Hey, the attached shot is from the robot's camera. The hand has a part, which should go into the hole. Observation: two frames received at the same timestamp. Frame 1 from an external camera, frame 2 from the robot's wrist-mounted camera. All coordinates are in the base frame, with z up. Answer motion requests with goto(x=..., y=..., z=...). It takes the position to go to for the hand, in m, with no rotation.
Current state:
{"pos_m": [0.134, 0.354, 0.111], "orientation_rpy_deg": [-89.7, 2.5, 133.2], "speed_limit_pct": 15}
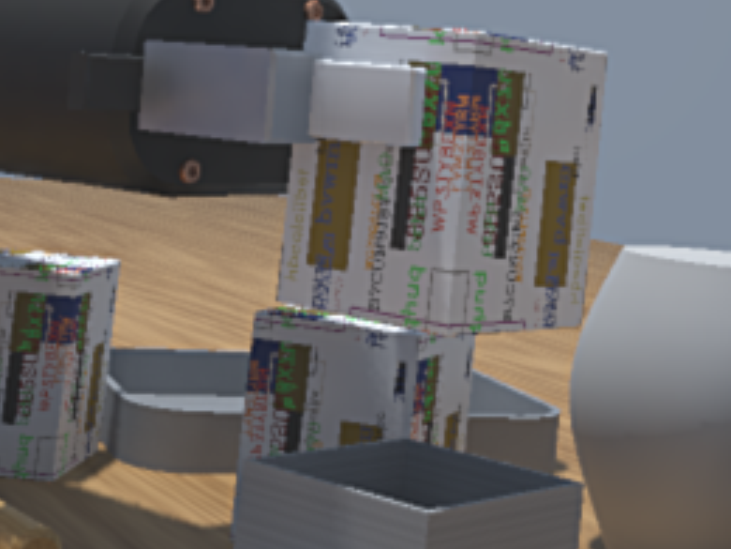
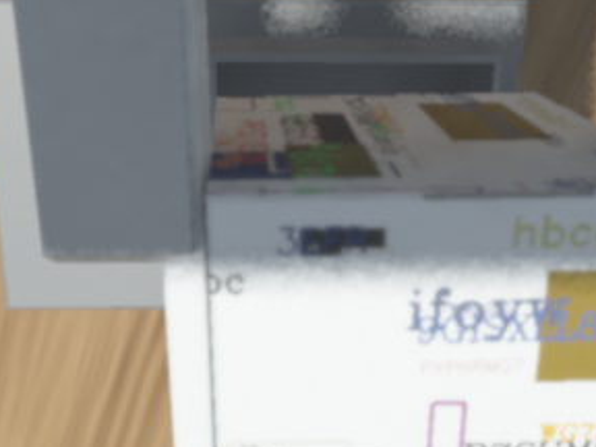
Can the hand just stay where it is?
goto(x=0.134, y=0.354, z=0.111)
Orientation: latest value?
[-89.7, 2.5, 133.2]
